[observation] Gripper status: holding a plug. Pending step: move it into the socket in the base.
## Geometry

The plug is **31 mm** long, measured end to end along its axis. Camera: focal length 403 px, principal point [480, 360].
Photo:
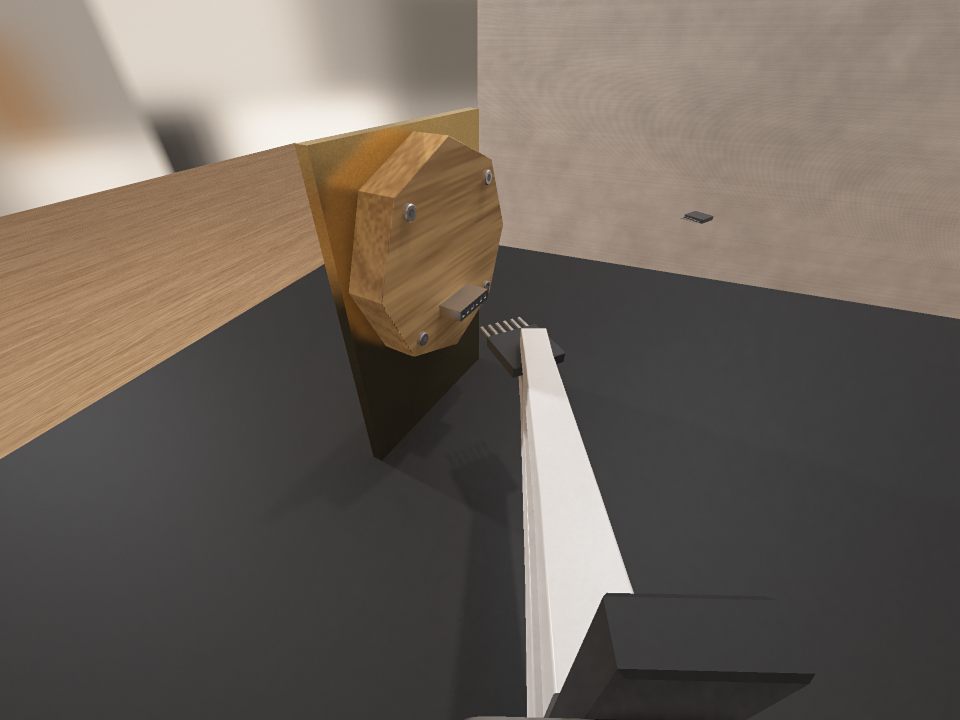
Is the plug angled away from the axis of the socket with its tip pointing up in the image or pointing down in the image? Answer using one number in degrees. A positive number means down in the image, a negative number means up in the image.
-19.7
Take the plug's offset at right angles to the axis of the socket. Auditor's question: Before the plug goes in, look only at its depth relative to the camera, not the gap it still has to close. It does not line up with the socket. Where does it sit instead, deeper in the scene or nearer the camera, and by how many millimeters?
Deeper in the scene, 5 mm
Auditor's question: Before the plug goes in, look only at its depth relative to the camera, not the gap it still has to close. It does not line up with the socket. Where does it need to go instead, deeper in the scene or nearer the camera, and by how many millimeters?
Nearer the camera, 5 mm
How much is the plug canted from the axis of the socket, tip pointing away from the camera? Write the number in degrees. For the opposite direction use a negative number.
28.1
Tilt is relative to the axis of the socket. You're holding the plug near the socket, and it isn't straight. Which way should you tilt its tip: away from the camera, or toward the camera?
toward
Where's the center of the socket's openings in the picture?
[474, 304]
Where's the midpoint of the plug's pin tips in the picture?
[500, 322]
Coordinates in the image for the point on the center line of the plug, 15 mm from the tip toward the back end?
[518, 342]
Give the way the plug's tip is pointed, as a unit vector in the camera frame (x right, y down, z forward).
[-0.44, -0.57, 0.69]
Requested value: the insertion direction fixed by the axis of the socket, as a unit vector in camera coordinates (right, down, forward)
[-0.86, -0.31, 0.39]
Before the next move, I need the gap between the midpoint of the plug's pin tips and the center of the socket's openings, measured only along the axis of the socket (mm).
11 mm
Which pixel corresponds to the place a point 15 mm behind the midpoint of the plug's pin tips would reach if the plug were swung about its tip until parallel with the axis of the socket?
[533, 333]
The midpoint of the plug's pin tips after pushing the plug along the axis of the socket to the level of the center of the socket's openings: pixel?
[476, 315]
